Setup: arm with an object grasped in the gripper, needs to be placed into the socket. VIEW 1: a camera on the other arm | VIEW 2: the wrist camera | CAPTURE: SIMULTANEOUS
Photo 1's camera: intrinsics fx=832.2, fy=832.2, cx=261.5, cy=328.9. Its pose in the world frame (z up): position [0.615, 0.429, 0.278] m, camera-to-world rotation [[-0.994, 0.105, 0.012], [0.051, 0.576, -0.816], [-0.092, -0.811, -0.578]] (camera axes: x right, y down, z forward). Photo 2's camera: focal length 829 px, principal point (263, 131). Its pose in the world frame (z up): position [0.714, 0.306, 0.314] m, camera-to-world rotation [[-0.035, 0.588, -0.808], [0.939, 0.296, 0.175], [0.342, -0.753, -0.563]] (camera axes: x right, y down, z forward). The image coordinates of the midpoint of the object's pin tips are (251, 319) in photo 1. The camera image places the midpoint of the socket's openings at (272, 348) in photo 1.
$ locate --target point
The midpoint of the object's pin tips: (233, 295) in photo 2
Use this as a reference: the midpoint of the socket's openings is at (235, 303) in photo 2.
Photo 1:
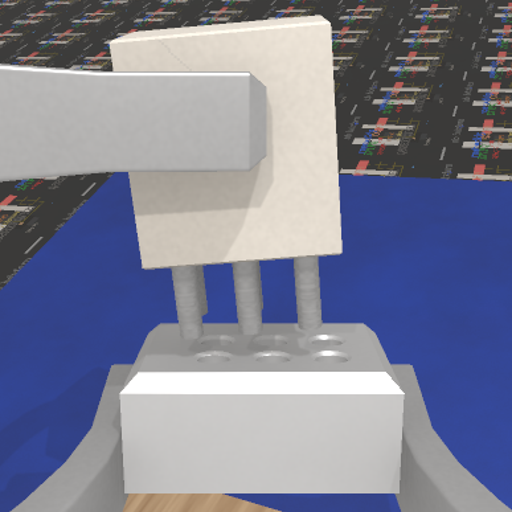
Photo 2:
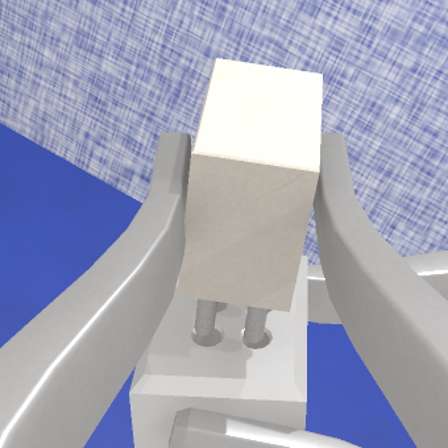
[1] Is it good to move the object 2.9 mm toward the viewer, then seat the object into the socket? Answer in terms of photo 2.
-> No. That move goes the wrong way. Swing the object's rear end 7° to the left and 5° away from the viewer, pivoting on its tip. Move the object 2.9 mm away from the viewer. Then guide it straight in.
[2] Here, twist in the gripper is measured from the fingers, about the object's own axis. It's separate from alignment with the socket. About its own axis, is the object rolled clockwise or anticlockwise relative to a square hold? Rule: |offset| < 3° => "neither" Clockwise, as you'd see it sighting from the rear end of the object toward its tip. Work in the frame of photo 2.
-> Clockwise
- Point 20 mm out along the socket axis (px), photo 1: (272, 205)
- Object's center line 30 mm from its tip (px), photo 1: (230, 98)
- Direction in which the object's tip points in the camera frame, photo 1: [0.08, 0.92, 0.39]
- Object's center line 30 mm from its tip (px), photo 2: (255, 155)
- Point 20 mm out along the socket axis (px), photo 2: (234, 209)
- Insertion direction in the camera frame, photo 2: [-0.01, 0.87, 0.50]
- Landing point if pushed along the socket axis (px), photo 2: (234, 314)
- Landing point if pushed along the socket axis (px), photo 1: (251, 348)
